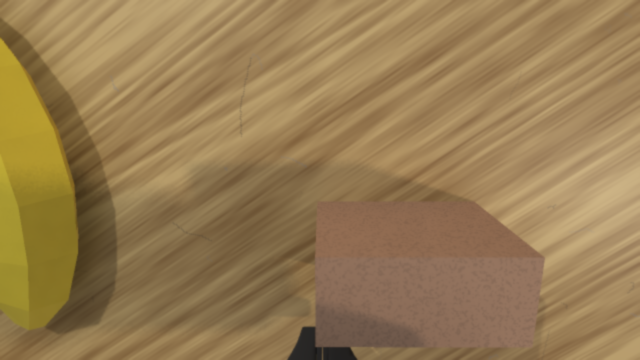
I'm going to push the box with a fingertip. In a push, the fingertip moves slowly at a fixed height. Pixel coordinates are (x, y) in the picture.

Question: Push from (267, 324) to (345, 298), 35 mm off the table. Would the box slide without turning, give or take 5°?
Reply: Yes
